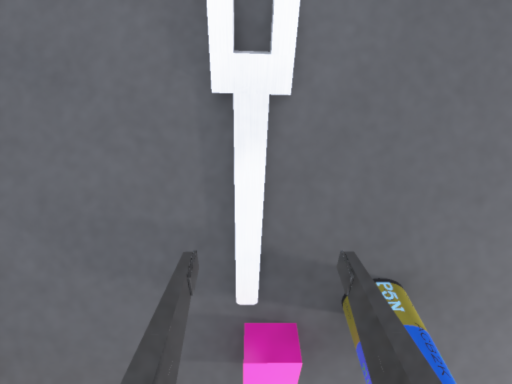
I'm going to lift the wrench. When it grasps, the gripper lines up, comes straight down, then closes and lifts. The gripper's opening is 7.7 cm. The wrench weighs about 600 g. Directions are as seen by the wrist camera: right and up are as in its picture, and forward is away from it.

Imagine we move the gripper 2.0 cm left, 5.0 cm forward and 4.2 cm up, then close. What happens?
It's held firmly, and lifts cleanly.

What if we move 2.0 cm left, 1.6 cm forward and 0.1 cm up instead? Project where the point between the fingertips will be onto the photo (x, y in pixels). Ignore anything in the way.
[233, 251]

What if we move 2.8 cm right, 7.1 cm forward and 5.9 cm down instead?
[299, 309]
